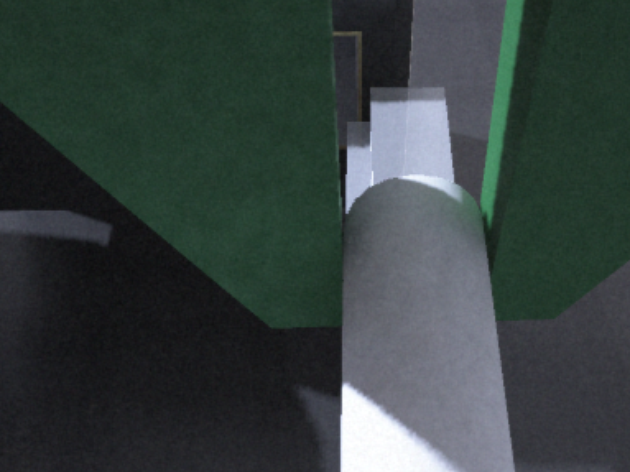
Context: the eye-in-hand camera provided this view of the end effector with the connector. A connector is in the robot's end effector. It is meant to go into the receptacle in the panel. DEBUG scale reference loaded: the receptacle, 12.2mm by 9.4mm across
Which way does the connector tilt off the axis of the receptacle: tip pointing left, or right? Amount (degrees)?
Right, 1°
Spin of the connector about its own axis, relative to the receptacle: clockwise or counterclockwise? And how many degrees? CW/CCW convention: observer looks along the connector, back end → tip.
Counterclockwise, 1°
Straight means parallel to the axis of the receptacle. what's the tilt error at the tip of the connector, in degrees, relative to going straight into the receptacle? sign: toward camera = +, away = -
-4°
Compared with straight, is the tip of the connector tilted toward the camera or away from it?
The tip is tilted 4° away from the camera.
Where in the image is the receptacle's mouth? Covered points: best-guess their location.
(321, 93)
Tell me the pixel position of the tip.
(405, 143)
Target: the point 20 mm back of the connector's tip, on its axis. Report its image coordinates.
(414, 293)
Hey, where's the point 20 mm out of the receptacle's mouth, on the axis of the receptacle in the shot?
(321, 240)
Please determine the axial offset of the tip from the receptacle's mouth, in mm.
7.5 mm
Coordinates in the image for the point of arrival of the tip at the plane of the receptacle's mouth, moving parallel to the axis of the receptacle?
(402, 93)
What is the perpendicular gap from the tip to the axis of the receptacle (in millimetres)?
8.0 mm
